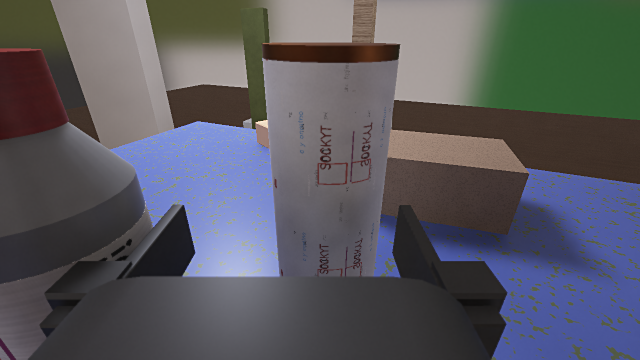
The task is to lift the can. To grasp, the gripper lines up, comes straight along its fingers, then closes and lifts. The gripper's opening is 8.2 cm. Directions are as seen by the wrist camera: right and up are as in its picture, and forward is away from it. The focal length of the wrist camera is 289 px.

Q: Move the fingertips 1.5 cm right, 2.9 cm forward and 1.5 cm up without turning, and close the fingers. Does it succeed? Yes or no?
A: Yes
